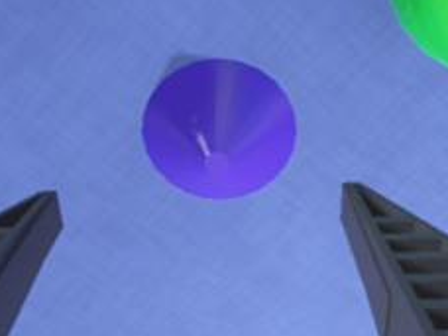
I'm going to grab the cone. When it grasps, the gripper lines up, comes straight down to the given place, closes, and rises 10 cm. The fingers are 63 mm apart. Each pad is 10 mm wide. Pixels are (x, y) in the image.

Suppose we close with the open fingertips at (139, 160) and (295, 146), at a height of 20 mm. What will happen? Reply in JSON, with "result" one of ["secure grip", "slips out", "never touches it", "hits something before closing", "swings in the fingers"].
{"result": "slips out"}
